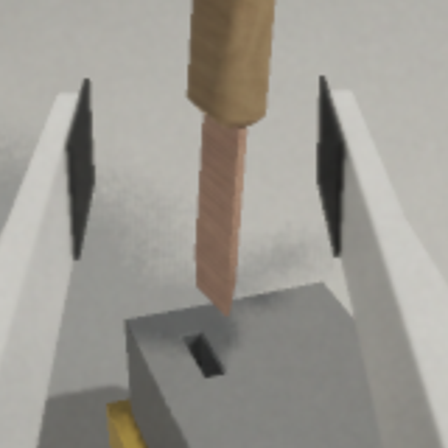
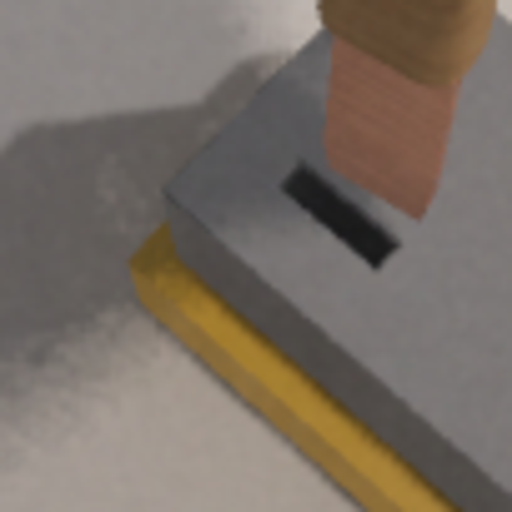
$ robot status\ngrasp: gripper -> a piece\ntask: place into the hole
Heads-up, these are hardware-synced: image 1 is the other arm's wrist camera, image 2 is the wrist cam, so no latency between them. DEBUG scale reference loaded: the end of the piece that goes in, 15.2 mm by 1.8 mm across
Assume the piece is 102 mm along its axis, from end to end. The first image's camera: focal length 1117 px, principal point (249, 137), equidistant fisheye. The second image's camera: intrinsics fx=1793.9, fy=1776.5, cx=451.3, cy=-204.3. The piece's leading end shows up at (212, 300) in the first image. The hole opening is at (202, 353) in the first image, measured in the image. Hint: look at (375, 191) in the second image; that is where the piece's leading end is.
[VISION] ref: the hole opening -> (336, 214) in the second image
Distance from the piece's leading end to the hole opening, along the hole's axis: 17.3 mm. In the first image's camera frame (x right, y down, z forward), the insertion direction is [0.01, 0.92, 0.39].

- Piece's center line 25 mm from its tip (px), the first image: (219, 193)
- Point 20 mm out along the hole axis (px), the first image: (199, 276)
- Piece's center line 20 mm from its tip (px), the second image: (387, 120)
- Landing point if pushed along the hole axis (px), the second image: (375, 238)
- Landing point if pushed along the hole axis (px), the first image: (214, 367)
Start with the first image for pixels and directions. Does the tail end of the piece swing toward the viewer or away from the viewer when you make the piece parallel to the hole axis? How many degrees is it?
1 degree toward
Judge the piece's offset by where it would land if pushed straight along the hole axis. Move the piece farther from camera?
Yes
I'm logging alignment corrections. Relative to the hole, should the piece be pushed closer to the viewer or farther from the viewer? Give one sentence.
It should be pushed farther from the viewer.
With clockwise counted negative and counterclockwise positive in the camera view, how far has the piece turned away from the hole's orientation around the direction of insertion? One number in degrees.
+9°
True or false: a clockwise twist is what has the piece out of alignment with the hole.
False
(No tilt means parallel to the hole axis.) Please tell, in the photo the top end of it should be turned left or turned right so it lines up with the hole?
left
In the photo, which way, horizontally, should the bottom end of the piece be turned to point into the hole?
Right
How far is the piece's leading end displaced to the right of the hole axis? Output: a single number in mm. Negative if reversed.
3
